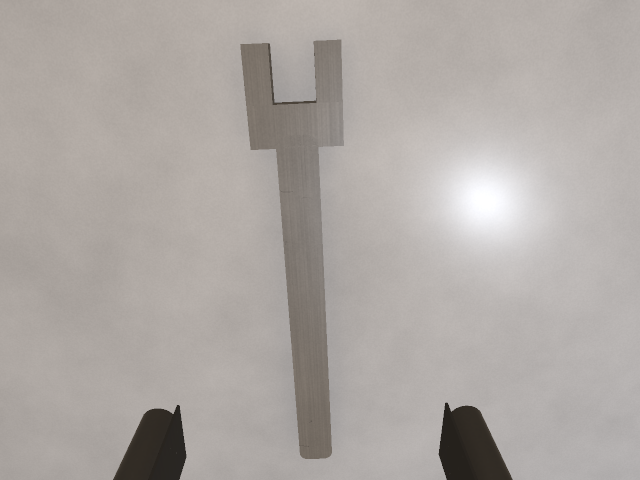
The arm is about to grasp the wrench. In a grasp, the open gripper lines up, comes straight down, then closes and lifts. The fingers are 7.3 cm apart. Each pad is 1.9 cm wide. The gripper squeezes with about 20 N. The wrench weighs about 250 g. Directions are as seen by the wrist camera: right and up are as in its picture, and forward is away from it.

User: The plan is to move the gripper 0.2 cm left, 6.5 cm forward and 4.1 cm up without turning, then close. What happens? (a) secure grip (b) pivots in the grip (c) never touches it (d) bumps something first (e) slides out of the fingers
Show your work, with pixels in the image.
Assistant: Open fingertips: (224, 271) and (397, 270)
Their height above the table: 0.6 cm
Way in: clear.
The fingers overlap it by 0.3 cm from their tips.
Width at the pads: 1.5 cm
Once gripped, the pads press on it head-on.
Weight: about 250 g
Center of mass: (304, 264), 0.2 cm horizontally from the middle of where it's gripped
The pads can hold that.
Answer: a
